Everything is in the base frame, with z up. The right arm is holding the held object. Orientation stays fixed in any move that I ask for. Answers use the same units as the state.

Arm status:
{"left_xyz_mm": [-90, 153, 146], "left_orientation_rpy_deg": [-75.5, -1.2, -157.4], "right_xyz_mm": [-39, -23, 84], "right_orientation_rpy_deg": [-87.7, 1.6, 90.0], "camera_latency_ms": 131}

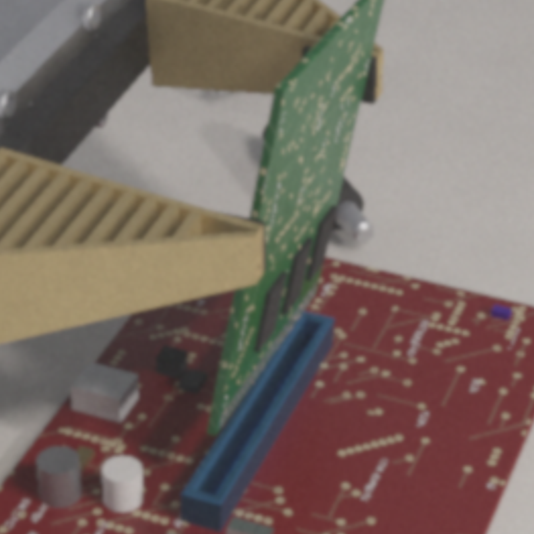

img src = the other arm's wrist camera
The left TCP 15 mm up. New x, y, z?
[-90, 153, 161]
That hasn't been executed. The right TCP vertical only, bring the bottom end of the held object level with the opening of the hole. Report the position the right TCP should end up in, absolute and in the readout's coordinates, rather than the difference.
[-39, -23, 79]
